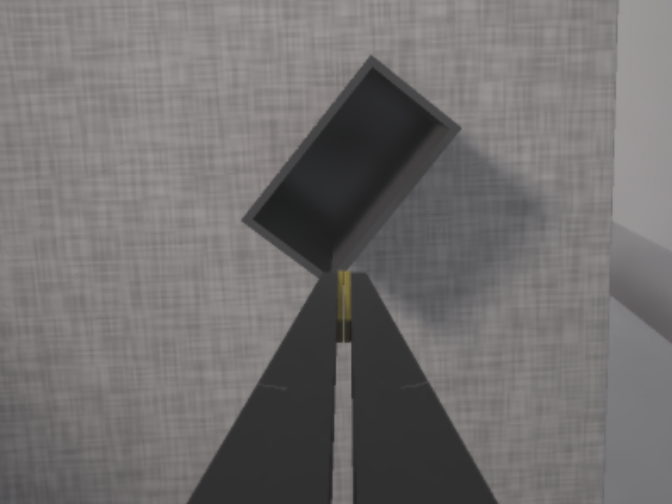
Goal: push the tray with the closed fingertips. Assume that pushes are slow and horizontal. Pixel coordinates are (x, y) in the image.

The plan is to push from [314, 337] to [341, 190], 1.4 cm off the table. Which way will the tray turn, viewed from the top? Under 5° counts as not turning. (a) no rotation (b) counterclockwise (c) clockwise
a
